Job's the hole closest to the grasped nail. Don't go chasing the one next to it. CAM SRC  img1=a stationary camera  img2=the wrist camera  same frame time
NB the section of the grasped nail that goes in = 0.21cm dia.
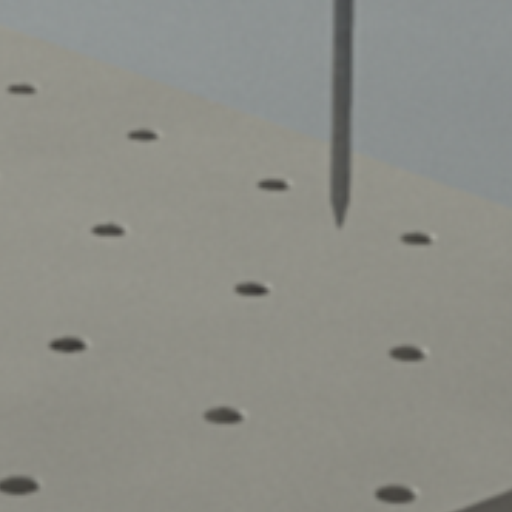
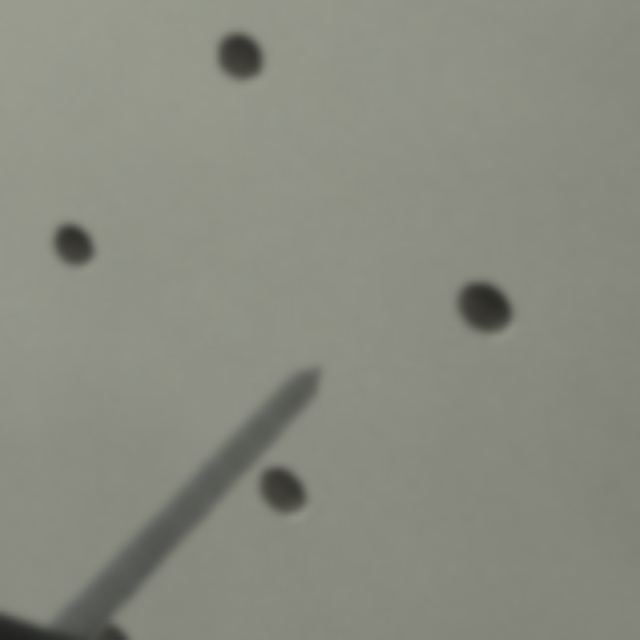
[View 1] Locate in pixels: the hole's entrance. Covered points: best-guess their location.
(408, 353)
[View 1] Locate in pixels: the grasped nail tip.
(339, 228)
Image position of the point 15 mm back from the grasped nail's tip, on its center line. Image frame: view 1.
(341, 88)
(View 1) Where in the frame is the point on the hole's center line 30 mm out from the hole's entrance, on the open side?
(414, 77)
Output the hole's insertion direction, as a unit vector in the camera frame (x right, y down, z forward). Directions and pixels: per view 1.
[-0.04, 0.94, 0.34]
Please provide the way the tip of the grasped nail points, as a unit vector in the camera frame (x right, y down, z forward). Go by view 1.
[-0.05, 0.94, 0.33]
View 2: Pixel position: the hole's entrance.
(485, 310)
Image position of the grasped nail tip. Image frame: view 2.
(319, 368)
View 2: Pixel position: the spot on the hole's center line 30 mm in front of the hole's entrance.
(333, 507)
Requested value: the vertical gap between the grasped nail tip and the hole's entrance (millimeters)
13.6
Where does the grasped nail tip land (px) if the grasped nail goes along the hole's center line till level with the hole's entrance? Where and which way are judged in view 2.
(387, 295)
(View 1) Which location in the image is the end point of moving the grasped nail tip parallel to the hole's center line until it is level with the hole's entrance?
(338, 351)
